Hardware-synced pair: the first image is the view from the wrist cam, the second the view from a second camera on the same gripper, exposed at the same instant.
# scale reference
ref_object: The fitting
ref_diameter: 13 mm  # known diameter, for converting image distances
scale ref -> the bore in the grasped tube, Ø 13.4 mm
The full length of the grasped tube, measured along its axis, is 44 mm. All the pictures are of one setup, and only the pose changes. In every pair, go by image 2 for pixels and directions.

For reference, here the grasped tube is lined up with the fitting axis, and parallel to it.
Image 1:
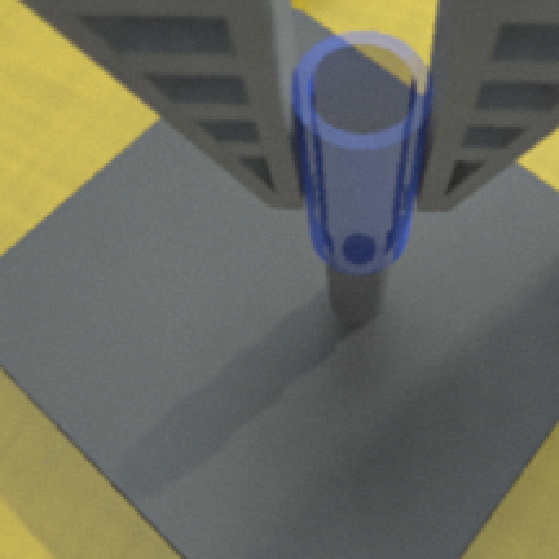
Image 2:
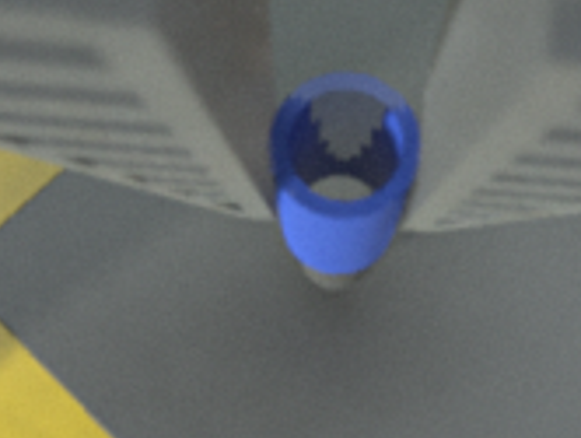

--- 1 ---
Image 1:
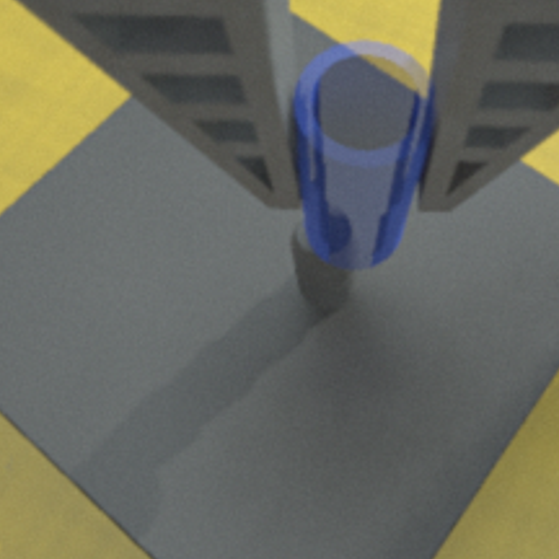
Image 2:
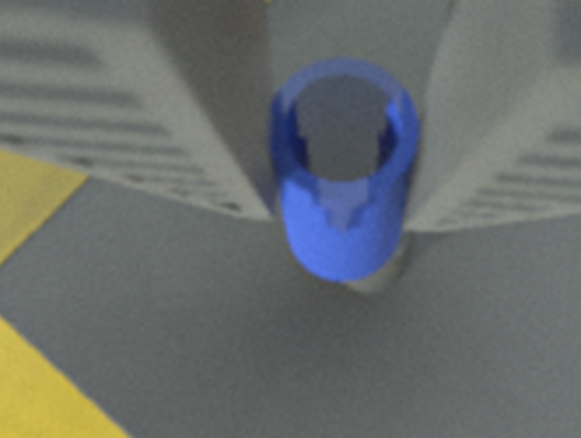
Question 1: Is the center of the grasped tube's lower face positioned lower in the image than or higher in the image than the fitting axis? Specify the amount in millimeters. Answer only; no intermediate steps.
0.2 mm higher
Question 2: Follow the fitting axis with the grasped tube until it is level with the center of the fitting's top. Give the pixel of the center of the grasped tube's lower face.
[343, 229]
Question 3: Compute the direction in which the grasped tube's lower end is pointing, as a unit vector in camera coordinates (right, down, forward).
[-0.08, 0.36, 0.93]
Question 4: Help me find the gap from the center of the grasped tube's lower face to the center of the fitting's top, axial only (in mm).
3.1

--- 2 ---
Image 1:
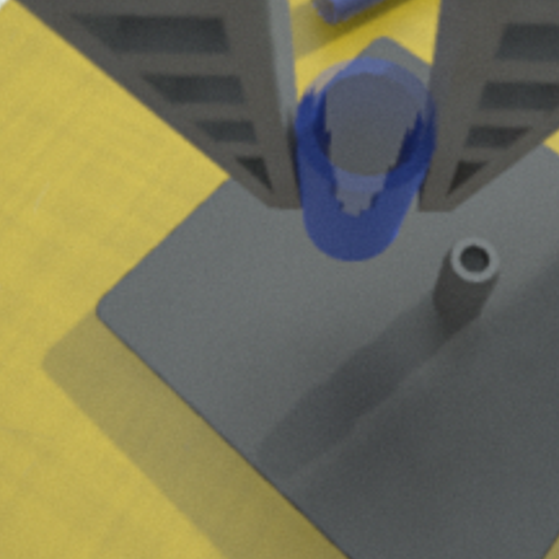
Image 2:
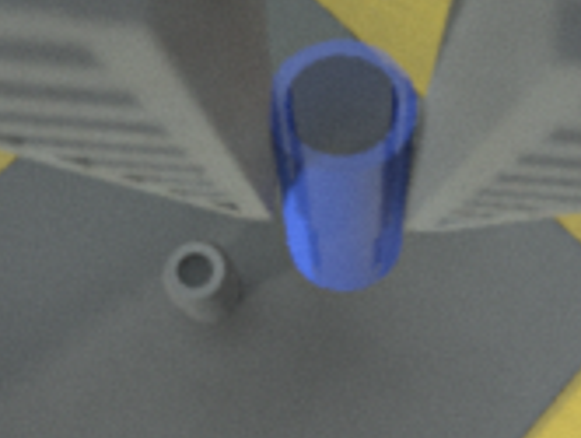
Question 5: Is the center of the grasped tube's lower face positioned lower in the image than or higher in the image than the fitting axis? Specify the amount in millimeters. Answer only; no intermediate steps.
1.4 mm higher
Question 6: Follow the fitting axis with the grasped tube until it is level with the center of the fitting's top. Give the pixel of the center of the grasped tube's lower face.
[342, 264]
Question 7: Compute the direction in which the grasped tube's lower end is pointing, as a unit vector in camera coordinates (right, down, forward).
[-0.07, 0.46, 0.89]
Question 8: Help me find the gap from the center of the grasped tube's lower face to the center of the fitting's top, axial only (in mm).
28.5

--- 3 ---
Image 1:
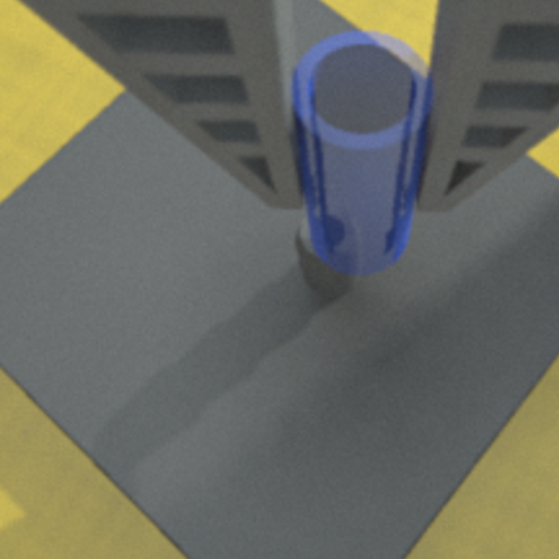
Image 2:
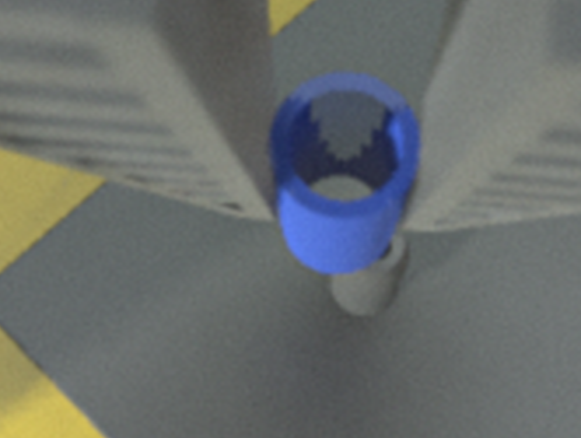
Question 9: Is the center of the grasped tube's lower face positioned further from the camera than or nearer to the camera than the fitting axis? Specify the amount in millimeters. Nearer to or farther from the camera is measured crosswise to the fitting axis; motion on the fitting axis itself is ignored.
1.2 mm further
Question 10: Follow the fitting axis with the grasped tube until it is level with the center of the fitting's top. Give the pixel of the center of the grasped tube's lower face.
[337, 230]
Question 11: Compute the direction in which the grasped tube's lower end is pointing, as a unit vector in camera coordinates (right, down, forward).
[-0.11, 0.29, 0.95]
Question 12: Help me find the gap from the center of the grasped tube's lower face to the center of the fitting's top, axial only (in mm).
6.7

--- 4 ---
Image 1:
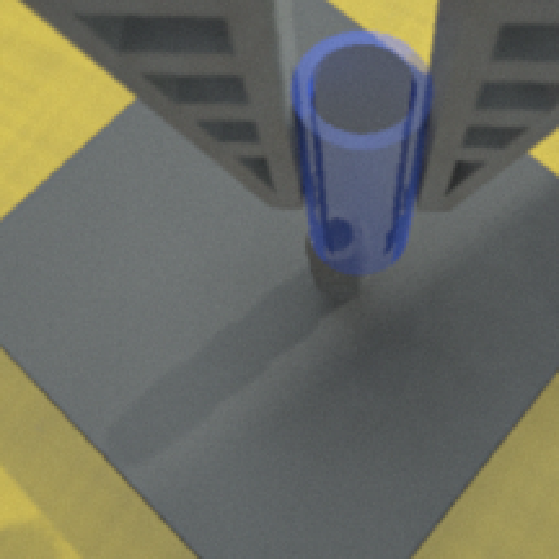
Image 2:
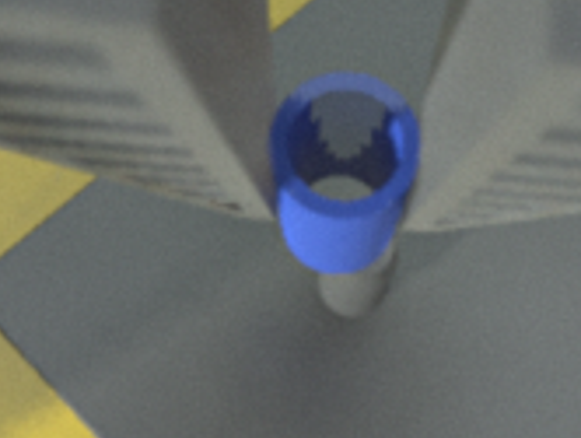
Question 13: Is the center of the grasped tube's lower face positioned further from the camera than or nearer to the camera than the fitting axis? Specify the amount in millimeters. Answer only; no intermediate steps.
1.2 mm further
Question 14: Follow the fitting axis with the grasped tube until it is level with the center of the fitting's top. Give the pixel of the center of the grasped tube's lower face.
[336, 232]
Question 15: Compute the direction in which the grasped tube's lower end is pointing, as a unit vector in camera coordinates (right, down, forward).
[-0.11, 0.29, 0.95]
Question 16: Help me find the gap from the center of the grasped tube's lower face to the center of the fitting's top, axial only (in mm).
8.5

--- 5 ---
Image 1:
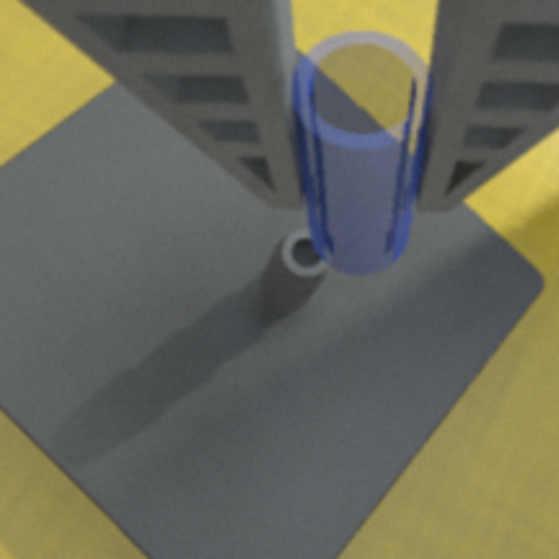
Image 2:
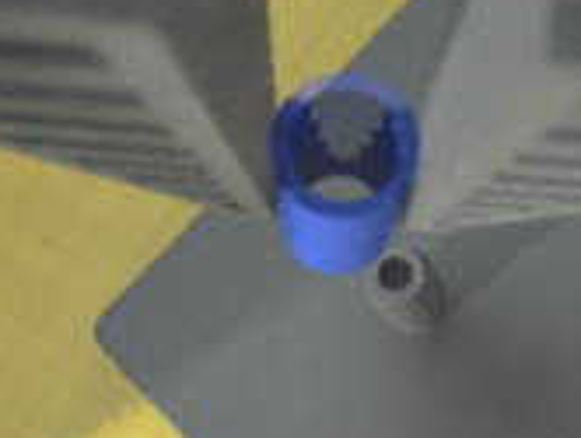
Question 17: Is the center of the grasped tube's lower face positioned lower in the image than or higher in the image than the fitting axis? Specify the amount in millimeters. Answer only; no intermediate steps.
3.1 mm higher
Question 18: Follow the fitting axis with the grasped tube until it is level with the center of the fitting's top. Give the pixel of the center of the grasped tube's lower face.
[369, 257]
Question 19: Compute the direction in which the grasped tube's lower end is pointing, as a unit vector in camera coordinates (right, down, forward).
[-0.11, 0.29, 0.95]
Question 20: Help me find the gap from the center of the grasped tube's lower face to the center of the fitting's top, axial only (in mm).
25.5
